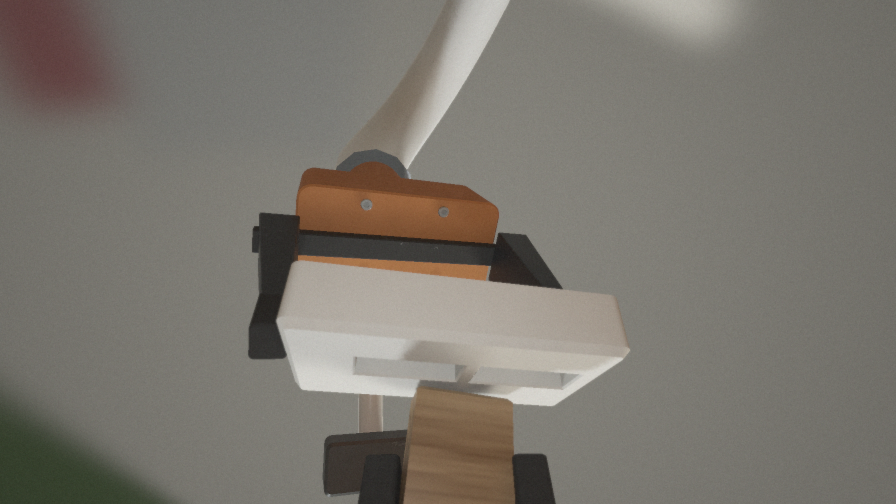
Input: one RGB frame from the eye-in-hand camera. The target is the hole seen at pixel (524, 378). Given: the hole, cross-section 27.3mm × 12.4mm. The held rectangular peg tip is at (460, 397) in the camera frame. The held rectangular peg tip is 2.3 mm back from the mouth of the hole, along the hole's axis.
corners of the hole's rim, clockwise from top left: (481, 367), (581, 375), (562, 389), (470, 382)
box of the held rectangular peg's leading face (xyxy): [416, 385, 507, 408]
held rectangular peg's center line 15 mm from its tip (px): (457, 454)
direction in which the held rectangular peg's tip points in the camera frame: [0.07, -0.79, 0.61]
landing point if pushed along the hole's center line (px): (460, 389)
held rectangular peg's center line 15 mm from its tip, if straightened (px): (461, 455)

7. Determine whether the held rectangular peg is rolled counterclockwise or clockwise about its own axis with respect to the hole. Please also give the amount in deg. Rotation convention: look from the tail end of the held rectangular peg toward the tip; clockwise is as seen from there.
1.0° clockwise

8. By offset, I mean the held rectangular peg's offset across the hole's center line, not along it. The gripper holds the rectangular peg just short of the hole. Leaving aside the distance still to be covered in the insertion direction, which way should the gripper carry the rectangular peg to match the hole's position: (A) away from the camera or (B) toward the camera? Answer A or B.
B

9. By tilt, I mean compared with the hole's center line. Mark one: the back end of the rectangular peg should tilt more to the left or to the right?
right

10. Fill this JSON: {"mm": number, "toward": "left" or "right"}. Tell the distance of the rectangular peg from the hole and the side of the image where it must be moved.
{"mm": 18.0, "toward": "right"}

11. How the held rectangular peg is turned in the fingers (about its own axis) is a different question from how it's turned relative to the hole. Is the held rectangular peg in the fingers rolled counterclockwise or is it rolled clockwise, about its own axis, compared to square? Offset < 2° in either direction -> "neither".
clockwise

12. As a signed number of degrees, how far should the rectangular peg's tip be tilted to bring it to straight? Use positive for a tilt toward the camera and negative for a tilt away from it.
+3.1°
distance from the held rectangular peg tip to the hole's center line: 19.8 mm
